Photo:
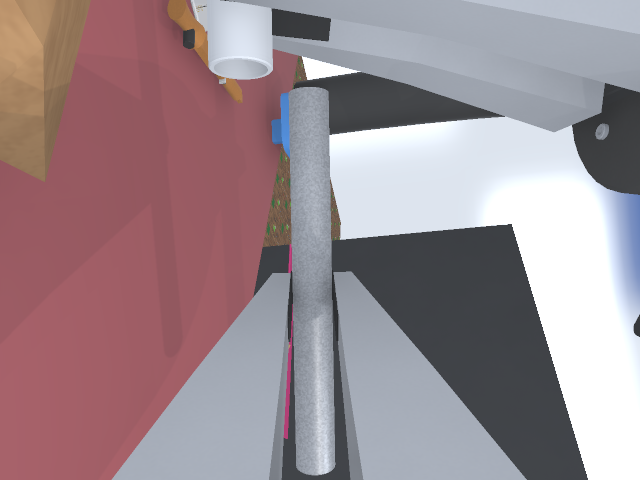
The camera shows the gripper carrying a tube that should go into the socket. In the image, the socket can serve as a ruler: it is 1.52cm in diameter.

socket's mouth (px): (241, 69)
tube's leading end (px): (308, 93)
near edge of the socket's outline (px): (238, 59)
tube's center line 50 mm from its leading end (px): (311, 243)
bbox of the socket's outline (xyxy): [213, 59, 267, 78]
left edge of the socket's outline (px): (214, 69)
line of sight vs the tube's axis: 73.5°
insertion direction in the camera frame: [-0.02, -1.00, -0.03]
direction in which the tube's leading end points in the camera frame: [-0.02, -1.00, -0.03]
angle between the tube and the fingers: 68.9°
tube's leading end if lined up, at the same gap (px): (241, 70)
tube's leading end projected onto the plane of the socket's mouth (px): (308, 92)
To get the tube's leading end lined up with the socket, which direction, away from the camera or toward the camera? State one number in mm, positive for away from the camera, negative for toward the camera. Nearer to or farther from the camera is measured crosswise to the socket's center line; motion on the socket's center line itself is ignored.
-21.8
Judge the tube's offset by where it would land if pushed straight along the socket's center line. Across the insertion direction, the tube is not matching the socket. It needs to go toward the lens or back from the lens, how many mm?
Toward the lens, 21.8 mm.
